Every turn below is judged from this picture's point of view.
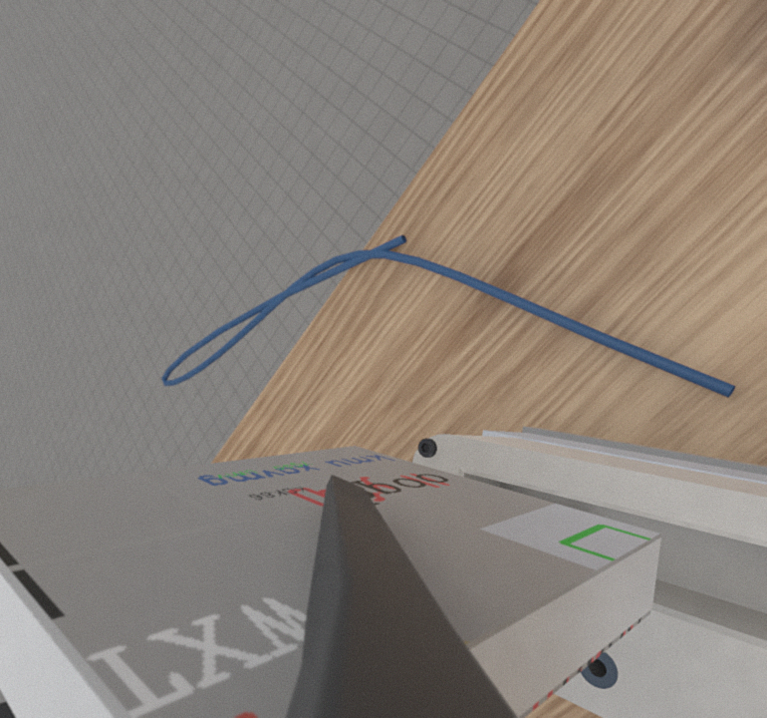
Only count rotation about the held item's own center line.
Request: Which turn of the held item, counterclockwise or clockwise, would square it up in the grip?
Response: clockwise
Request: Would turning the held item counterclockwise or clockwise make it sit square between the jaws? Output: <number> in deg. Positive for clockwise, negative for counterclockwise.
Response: 19.0
